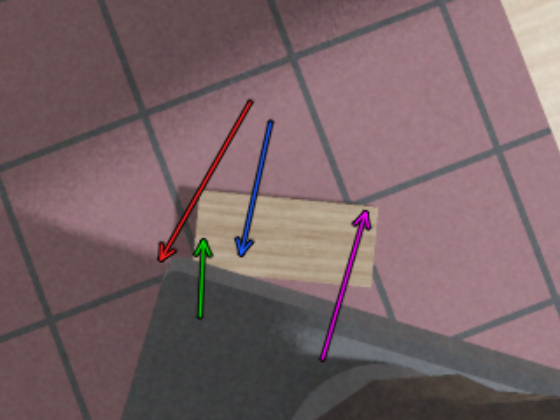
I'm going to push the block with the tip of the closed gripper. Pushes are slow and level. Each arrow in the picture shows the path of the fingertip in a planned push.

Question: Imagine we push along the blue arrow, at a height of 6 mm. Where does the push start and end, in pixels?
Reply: From (270, 122) to (241, 253)

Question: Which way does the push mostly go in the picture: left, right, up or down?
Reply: down

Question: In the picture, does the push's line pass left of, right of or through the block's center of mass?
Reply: Left of it

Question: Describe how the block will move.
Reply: It slides, and turns counterclockwise by about 40° (seen from above).
